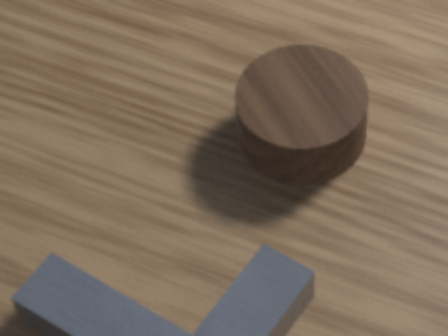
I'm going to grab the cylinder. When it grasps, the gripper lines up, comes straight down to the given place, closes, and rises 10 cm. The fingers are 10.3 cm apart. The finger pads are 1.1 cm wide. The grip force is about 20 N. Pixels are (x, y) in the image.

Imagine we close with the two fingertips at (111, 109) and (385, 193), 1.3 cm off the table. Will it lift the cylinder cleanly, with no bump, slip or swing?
No.
